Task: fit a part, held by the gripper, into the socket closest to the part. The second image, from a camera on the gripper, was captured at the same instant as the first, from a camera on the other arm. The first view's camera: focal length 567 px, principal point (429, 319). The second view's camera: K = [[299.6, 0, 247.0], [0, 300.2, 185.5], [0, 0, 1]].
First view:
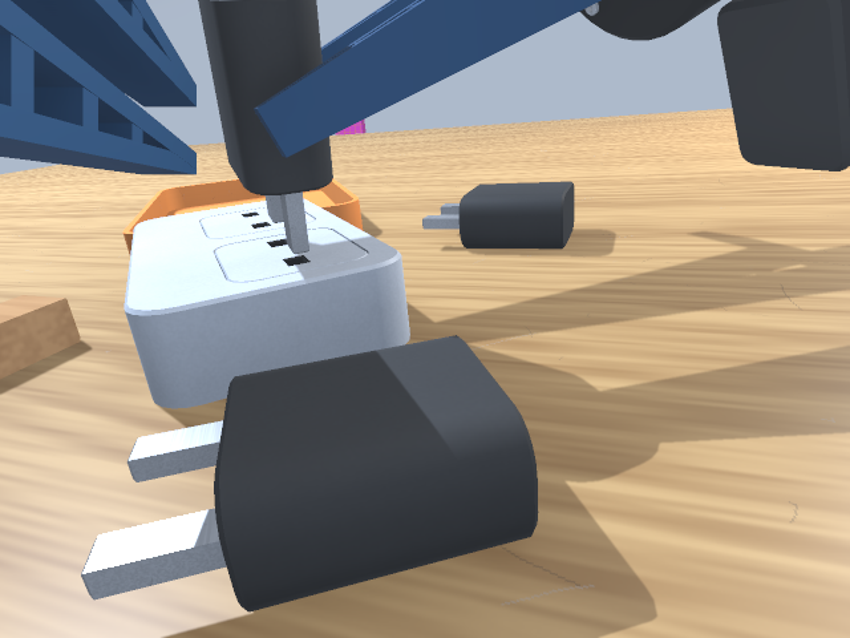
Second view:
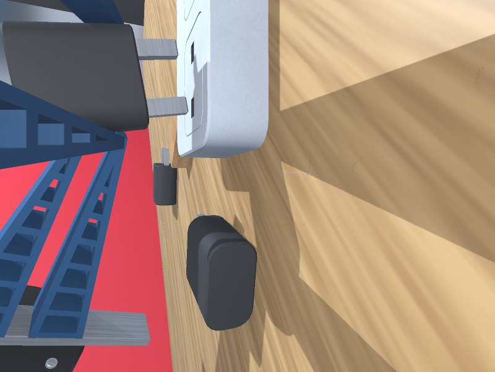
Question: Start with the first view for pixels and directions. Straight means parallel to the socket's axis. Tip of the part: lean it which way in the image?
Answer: Right
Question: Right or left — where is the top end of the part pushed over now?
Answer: It is pushed over to the right.
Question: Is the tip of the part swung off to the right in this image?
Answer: No.
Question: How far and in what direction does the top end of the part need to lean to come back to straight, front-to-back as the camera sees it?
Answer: 10° away from the camera
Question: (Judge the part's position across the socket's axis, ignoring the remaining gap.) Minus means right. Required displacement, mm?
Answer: 1.1 mm
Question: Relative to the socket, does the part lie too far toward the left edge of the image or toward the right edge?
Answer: It lies too far toward the right edge.
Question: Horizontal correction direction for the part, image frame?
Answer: left
